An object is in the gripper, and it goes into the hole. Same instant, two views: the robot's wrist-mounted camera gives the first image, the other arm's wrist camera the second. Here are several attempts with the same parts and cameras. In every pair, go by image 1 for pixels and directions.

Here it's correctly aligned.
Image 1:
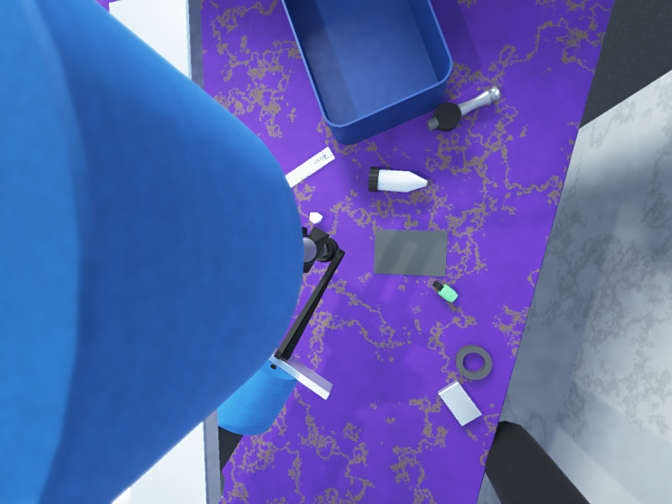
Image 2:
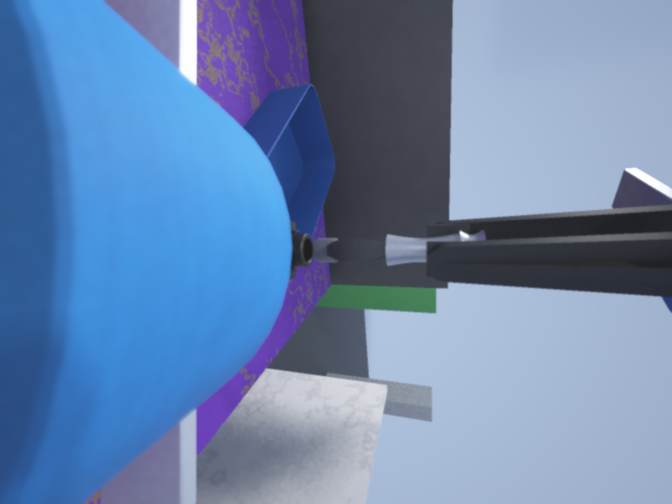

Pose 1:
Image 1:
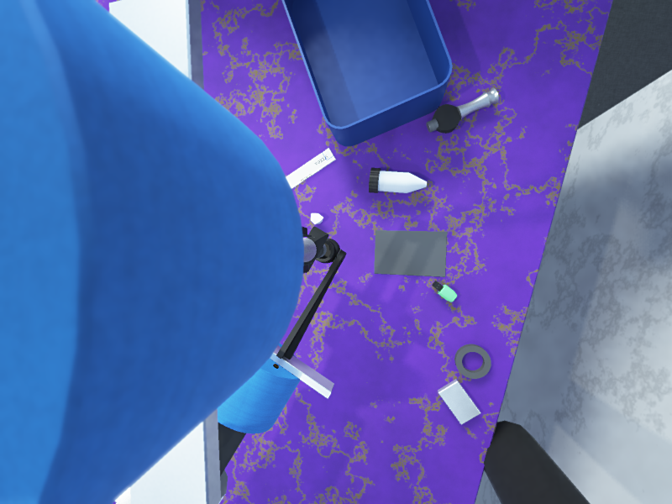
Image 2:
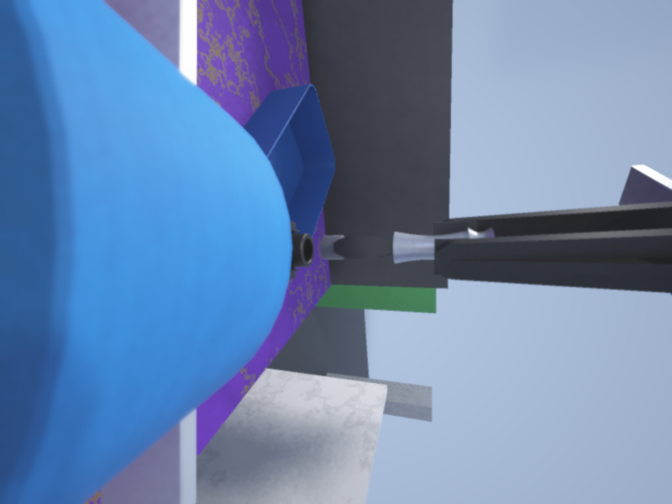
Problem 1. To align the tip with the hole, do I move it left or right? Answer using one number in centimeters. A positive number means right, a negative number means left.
0.1
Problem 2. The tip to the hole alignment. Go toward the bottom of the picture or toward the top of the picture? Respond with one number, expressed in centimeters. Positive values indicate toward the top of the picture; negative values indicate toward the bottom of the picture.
-0.1
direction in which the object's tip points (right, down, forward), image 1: [0.18, -0.02, 0.98]

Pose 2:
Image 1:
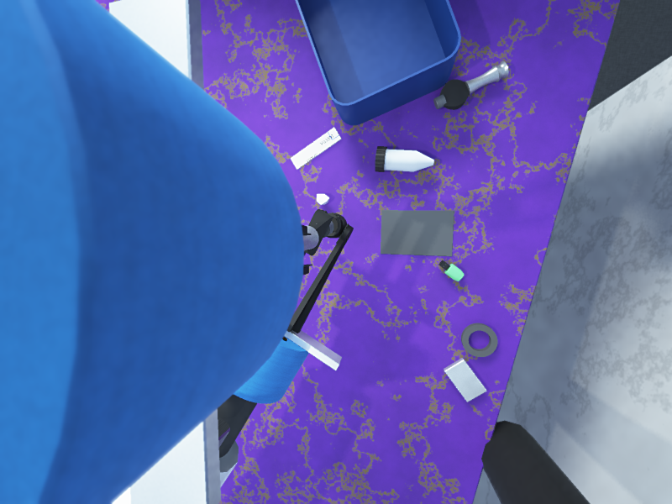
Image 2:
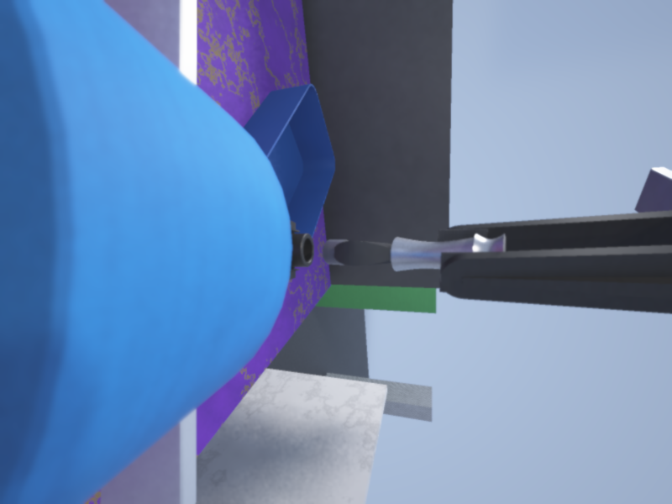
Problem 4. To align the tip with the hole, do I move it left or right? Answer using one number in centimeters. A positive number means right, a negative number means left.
0.0
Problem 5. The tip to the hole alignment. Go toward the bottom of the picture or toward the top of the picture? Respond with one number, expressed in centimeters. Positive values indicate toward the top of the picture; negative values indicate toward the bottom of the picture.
0.2
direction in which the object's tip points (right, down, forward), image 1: [0.29, -0.27, 0.92]
